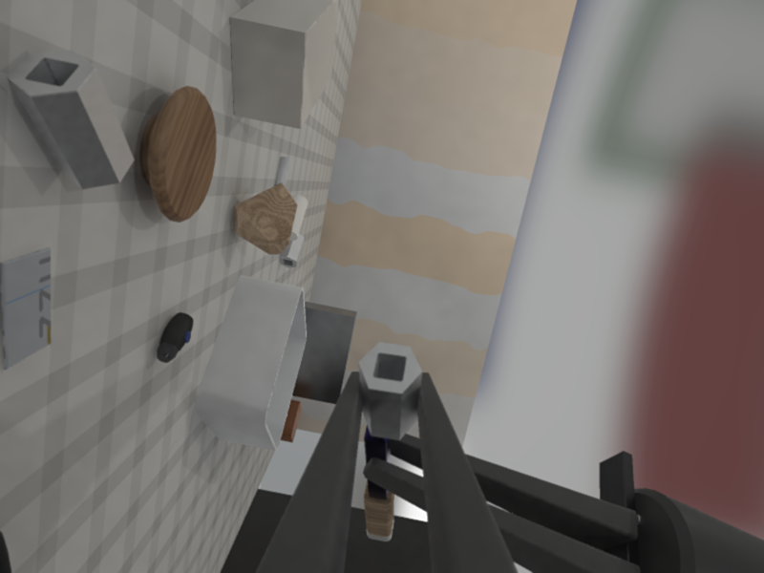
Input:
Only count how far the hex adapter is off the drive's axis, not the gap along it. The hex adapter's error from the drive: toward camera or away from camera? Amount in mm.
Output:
Toward camera, 1 mm.

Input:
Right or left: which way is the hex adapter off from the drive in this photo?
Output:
It's off to the right.

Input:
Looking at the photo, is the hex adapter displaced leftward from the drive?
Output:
No
